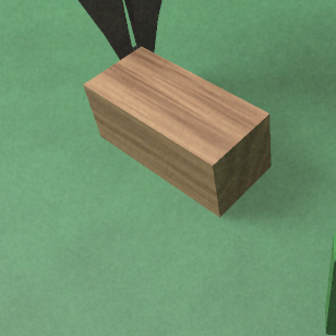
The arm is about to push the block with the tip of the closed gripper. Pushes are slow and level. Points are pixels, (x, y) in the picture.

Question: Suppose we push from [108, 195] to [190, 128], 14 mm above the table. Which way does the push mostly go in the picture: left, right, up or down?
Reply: right

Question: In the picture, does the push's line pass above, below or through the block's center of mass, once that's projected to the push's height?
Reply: Through it

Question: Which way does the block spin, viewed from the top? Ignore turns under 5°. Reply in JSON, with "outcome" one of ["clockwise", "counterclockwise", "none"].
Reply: {"outcome": "none"}
